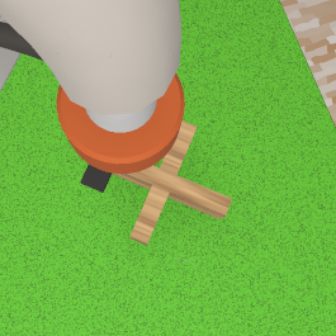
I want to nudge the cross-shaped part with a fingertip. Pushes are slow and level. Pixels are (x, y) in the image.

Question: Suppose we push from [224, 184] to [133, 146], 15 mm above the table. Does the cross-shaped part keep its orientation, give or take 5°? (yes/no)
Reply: no
